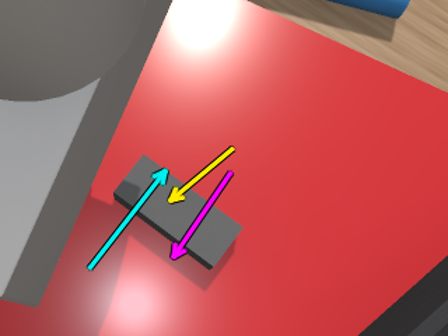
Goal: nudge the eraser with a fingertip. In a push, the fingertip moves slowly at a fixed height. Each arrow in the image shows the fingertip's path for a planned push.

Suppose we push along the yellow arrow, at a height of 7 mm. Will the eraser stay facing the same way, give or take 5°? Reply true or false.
false
